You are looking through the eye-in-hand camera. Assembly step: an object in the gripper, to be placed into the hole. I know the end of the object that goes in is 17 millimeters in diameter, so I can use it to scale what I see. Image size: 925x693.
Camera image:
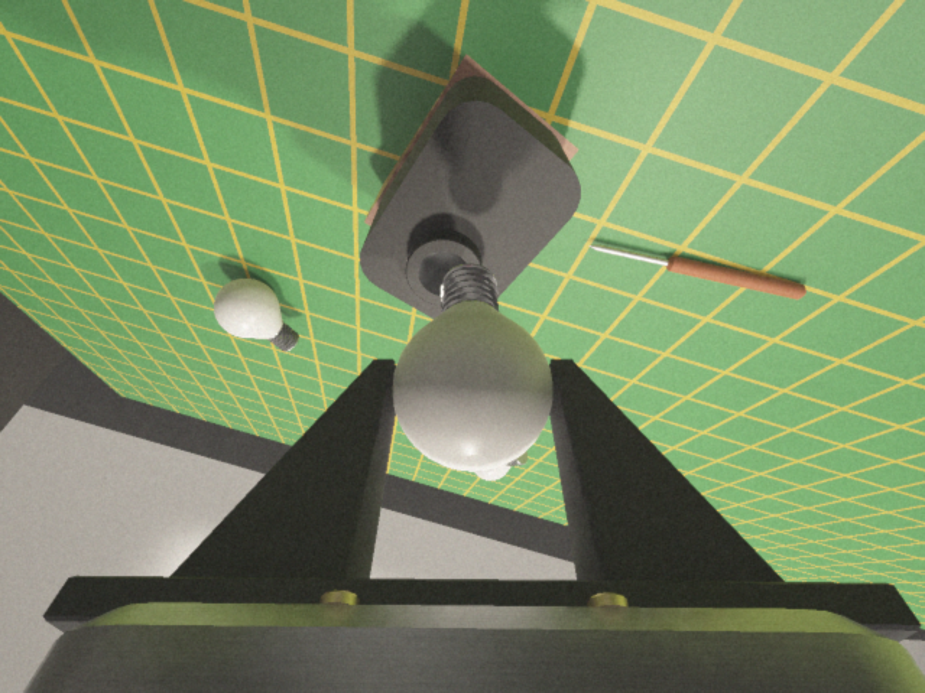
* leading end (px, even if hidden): (469, 284)
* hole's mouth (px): (444, 274)
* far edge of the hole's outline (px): (443, 296)
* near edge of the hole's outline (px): (444, 251)
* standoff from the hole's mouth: 16.1 mm
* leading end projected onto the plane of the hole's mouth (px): (469, 258)

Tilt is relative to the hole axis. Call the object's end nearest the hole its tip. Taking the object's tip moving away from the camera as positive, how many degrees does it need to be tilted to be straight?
8.8°

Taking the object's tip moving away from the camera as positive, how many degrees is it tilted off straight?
-8.8°

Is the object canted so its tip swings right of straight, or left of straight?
Left

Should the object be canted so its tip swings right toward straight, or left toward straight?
Right

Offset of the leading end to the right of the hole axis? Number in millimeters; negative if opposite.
8.2

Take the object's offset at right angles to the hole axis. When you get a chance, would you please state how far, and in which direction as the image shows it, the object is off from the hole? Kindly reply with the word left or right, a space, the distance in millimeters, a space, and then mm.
right 8.2 mm

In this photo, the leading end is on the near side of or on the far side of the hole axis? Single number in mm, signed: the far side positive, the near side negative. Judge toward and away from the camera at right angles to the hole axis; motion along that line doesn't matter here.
-6.7

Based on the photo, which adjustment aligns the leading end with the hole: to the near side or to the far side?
far side
